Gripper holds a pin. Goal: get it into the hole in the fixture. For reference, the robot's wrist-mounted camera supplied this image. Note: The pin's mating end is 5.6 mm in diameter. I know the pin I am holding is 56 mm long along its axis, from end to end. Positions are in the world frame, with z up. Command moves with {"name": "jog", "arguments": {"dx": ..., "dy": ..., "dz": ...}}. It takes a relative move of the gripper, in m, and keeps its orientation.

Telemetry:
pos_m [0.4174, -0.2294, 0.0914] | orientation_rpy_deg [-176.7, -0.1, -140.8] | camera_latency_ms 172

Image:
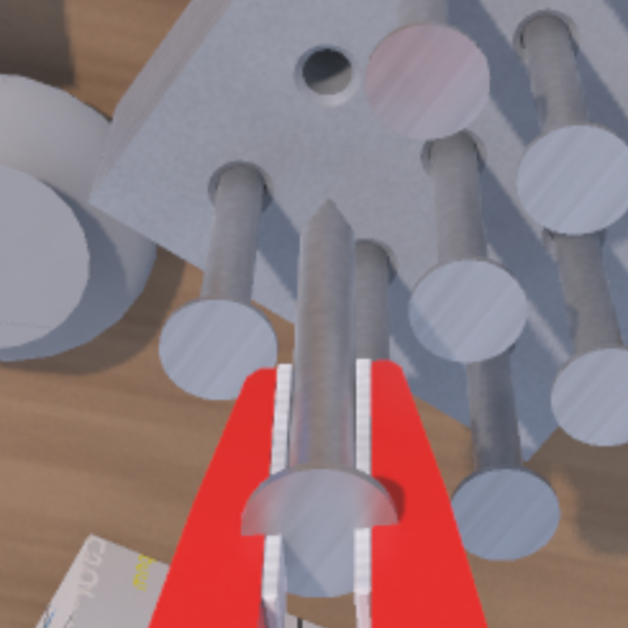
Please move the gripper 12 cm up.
{"name": "jog", "arguments": {"dx": 0.0000, "dy": 0.0000, "dz": 0.1200}}
